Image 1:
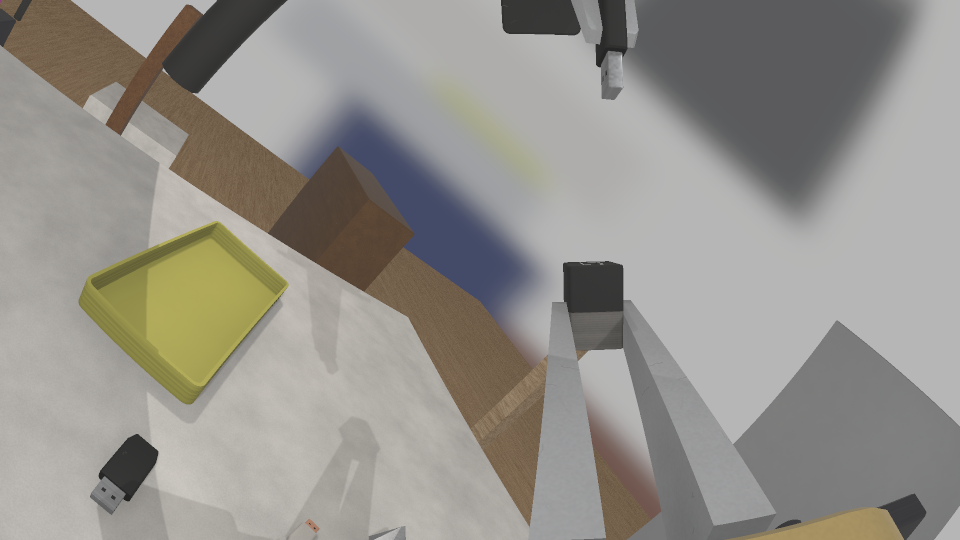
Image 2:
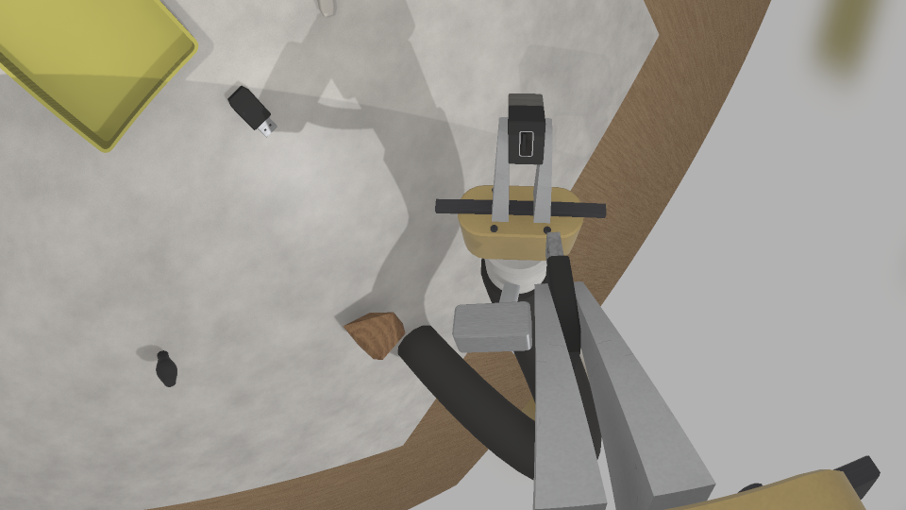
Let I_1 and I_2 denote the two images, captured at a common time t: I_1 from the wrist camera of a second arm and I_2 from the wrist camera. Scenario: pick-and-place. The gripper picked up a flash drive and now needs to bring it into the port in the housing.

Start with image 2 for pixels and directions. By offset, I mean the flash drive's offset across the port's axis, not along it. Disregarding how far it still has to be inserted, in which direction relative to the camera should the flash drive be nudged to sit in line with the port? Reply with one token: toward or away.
toward
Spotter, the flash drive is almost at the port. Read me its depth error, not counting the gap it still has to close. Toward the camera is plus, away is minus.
-5 mm
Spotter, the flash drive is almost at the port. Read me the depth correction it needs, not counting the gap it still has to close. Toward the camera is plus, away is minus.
+5 mm
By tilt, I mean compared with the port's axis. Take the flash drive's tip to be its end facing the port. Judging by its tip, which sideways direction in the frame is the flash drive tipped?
Left
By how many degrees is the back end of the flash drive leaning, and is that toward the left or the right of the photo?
5°, toward the right.
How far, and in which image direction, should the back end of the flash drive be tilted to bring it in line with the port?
5° to the left
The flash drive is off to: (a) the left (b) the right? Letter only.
b
